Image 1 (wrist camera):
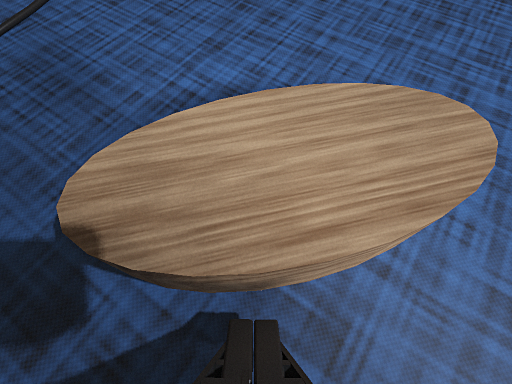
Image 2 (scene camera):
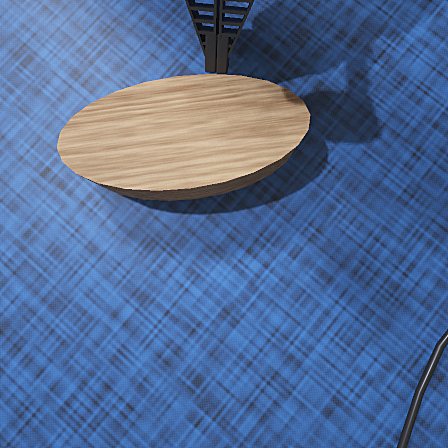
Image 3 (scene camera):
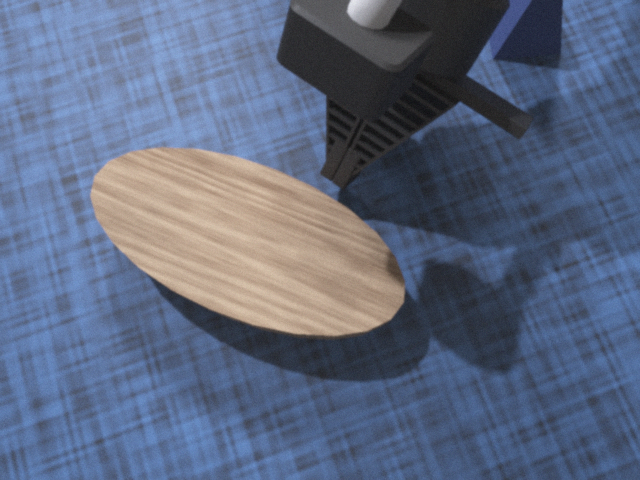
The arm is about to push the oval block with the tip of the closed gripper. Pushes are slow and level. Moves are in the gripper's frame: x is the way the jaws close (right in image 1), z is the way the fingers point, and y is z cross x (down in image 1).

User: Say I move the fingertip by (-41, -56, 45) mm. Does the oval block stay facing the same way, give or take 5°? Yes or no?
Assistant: No
